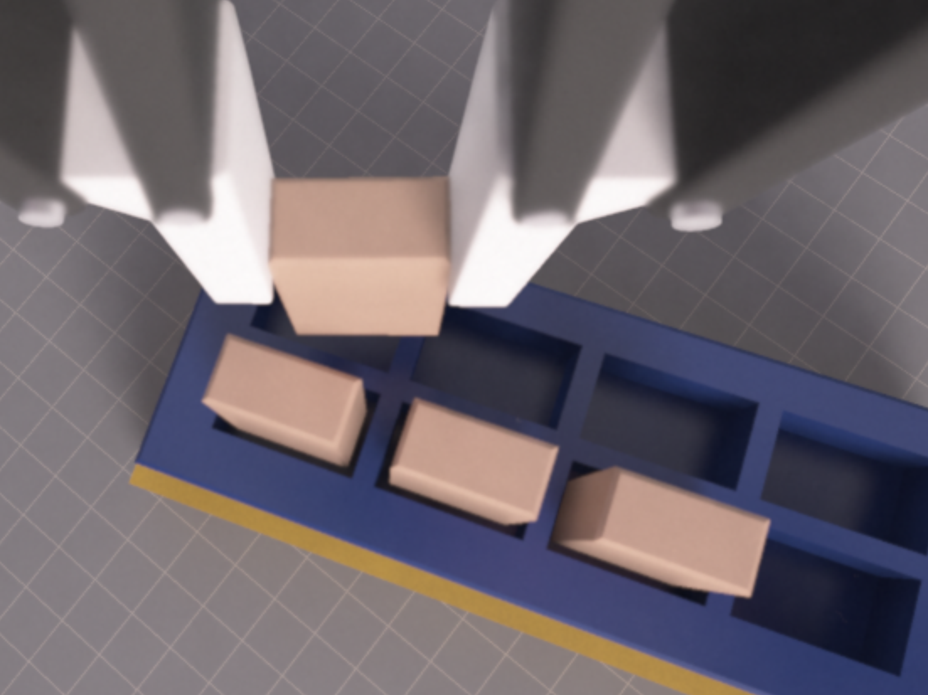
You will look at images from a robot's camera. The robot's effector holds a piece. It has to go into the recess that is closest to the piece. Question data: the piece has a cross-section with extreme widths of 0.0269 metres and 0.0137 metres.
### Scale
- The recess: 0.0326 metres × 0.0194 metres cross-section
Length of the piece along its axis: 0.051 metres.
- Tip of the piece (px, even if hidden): (367, 300)
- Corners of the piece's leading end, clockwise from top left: (304, 271), (431, 271), (432, 330), (302, 329)
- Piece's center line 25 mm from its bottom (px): (363, 266)
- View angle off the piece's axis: 14°
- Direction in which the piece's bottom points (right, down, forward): [0.11, 0.25, 0.96]
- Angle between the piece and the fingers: 2°
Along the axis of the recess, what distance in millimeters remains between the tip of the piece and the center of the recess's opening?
Can't tell exactly when looking along the axis: about 14 to 38 mm. A side view would help.
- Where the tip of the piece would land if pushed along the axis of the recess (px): (369, 328)
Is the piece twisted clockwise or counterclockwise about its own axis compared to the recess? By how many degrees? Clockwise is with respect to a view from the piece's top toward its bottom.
18° counterclockwise
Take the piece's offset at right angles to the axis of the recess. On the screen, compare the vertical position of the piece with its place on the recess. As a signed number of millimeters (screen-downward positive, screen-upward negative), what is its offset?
+4.5 mm
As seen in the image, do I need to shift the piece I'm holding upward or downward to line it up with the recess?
upward
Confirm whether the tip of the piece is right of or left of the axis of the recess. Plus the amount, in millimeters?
8.1 mm right
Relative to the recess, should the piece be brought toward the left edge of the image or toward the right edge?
It should be brought toward the left edge.
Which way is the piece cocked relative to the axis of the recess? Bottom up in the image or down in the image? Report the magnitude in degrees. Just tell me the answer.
1° down
